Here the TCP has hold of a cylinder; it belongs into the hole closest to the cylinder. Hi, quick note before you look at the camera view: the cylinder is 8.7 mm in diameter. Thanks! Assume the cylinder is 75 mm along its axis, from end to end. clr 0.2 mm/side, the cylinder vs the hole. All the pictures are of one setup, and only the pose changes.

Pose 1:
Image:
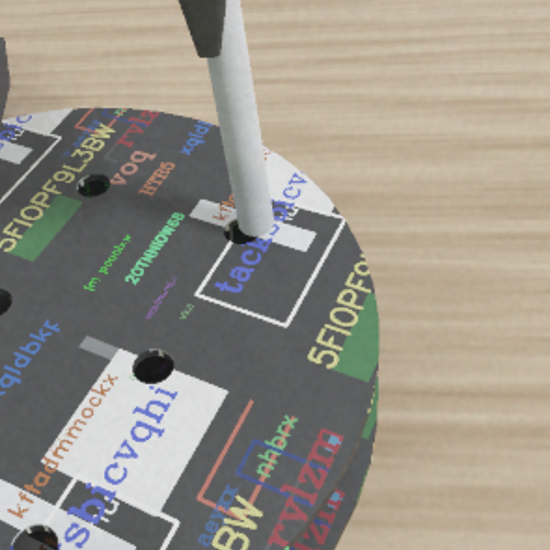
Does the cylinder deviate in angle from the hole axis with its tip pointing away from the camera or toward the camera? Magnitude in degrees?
away, 5°
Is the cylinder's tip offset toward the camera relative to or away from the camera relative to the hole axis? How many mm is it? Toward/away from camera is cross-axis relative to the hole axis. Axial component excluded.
away, 0.1 mm
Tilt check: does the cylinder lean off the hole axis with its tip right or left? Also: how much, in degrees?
right, 3°

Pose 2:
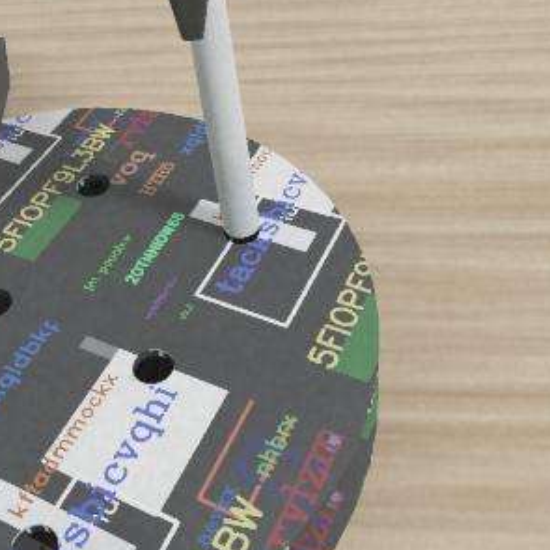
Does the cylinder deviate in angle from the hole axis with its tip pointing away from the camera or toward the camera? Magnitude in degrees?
toward, 1°
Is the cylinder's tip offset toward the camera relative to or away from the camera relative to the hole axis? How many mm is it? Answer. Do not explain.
toward, 0.2 mm
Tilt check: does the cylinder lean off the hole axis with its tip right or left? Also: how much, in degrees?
right, 3°
